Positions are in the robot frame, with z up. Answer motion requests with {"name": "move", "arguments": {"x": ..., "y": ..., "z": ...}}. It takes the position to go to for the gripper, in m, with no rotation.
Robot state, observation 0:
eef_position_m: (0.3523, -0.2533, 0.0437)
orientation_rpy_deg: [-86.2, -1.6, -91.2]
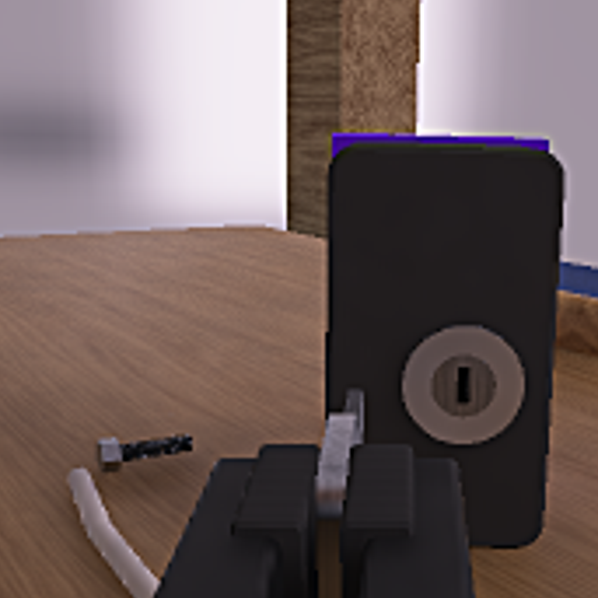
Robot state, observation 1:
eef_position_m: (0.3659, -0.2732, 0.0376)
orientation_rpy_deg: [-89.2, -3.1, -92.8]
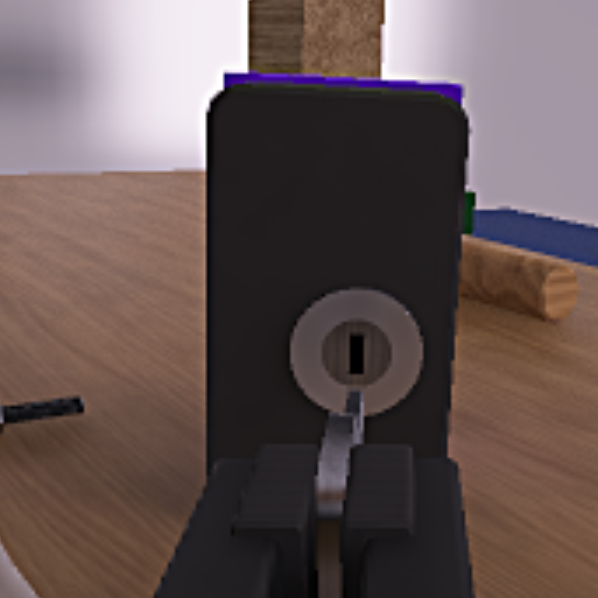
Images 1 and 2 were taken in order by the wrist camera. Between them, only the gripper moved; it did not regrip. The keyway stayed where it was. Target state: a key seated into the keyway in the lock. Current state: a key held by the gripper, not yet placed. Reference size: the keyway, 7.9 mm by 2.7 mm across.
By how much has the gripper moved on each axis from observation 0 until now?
(0.0136, -0.0199, -0.0061)
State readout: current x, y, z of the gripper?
(0.3659, -0.2732, 0.0376)
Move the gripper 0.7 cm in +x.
{"name": "move", "arguments": {"x": 0.3729, "y": -0.2732, "z": 0.0376}}
